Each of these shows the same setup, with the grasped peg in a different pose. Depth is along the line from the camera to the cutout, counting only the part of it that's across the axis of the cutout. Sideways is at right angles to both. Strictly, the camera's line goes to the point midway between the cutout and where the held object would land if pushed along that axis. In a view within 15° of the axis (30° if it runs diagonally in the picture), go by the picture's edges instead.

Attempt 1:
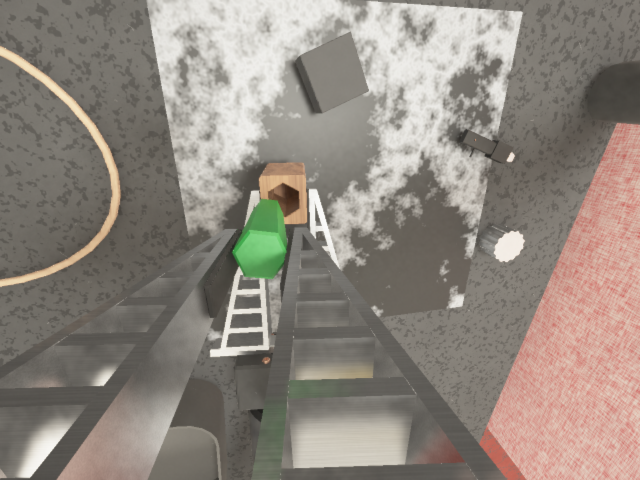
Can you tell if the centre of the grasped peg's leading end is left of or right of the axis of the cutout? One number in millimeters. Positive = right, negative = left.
-7.5

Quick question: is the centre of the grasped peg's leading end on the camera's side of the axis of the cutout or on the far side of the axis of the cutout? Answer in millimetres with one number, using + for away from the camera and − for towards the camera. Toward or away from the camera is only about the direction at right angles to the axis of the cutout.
+8.9

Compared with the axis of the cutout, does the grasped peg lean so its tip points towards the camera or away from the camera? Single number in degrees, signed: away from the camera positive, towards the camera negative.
+9

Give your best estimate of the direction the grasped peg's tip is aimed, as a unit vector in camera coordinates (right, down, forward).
[-0.14, -0.24, 0.96]

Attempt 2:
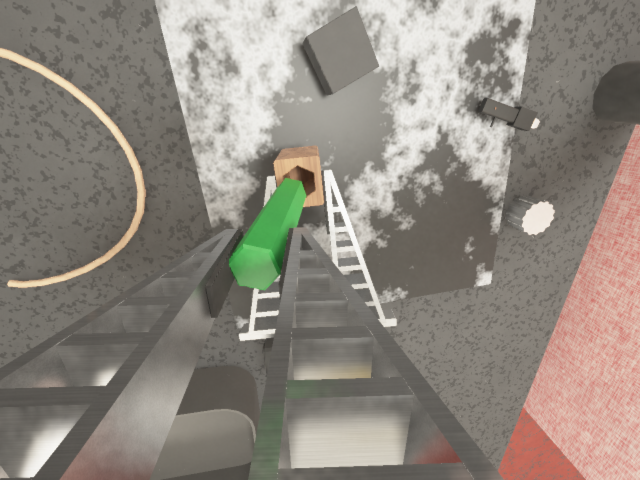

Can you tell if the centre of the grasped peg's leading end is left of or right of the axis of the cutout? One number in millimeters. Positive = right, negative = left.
-4.6

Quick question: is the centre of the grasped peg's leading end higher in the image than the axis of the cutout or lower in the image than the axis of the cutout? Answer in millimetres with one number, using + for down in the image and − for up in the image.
+3.4

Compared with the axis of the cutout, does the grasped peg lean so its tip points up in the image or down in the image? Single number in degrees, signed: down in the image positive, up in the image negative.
-1

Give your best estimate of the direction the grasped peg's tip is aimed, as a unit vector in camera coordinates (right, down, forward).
[0.05, -0.43, 0.90]

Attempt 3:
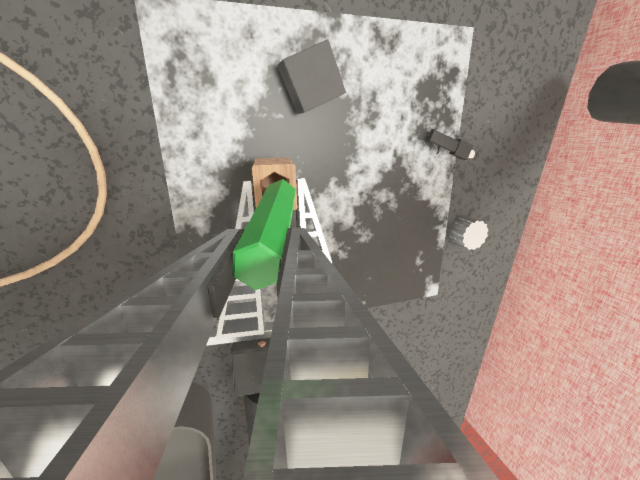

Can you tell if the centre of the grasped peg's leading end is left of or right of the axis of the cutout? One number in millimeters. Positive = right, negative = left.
+3.0

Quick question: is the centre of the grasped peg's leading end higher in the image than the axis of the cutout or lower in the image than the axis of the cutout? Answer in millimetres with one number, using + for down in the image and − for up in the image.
-0.1

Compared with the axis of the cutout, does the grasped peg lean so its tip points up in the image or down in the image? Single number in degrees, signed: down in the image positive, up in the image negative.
-4

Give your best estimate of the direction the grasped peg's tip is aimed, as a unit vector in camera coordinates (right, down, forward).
[-0.02, -0.41, 0.91]

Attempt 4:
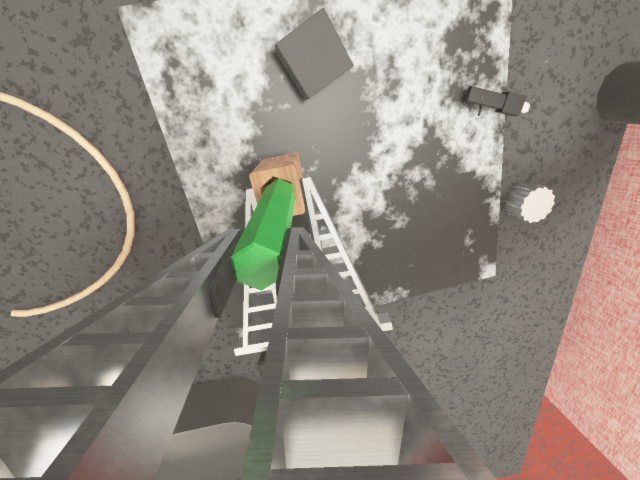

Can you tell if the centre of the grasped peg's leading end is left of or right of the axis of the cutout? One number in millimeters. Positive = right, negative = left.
+1.5

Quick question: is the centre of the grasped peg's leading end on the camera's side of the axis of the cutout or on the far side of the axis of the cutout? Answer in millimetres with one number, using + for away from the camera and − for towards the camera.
-1.6

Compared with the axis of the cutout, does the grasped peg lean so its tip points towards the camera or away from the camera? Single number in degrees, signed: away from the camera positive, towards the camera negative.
0

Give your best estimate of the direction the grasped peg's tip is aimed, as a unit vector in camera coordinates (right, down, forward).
[-0.03, -0.42, 0.91]

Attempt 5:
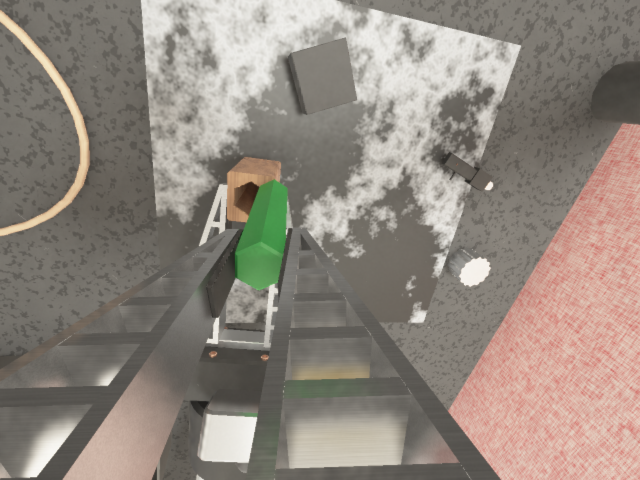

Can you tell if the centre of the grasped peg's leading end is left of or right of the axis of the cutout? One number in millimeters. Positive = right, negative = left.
+10.9

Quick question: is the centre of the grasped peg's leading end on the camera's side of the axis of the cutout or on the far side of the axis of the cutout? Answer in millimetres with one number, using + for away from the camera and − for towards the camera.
-8.9

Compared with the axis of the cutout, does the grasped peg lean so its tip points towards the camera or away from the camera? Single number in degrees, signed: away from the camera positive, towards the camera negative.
+2

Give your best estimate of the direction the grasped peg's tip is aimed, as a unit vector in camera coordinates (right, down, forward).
[-0.09, -0.41, 0.91]

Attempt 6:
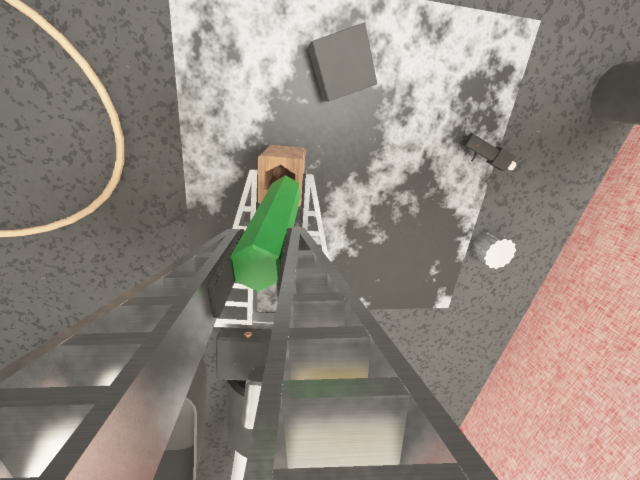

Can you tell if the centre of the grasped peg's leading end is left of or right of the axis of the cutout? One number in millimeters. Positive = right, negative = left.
+5.2

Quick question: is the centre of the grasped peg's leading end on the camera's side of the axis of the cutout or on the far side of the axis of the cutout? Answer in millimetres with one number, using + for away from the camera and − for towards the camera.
+0.3

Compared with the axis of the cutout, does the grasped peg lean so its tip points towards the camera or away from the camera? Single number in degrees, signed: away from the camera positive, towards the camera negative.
-2

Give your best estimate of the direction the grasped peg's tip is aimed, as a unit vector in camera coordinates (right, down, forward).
[0.02, -0.44, 0.90]

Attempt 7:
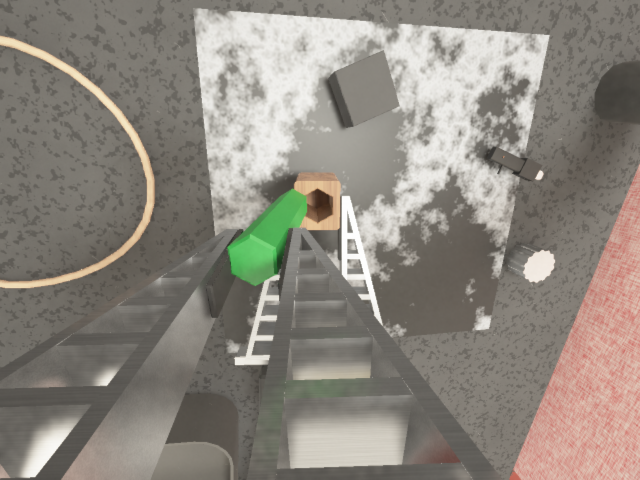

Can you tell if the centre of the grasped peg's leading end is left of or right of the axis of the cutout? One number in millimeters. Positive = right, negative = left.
-14.2

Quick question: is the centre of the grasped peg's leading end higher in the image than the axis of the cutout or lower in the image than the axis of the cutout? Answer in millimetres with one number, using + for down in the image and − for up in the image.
-1.9

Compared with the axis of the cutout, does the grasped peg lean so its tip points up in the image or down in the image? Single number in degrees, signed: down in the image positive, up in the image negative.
-1

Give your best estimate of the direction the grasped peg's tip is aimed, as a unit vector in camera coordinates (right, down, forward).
[0.07, -0.32, 0.94]

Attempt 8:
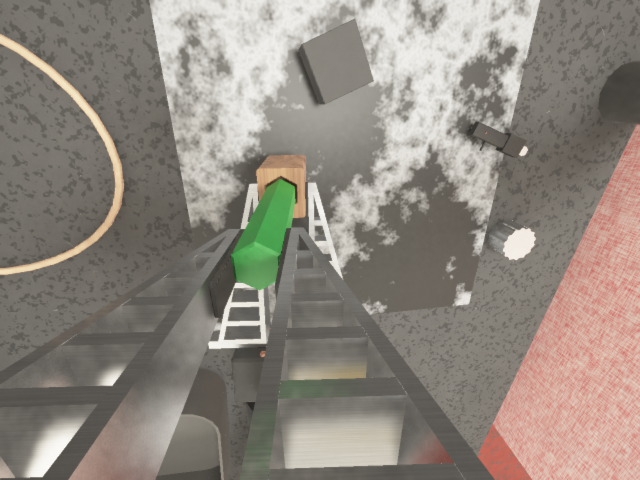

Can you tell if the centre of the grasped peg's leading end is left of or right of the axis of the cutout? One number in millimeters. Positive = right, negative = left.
0.0

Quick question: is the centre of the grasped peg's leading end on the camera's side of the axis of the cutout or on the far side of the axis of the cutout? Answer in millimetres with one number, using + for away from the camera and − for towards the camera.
0.0

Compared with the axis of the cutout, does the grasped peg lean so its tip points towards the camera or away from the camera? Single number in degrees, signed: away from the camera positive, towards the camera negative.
0

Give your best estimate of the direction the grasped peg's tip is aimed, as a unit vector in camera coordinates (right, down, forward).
[-0.02, -0.41, 0.91]
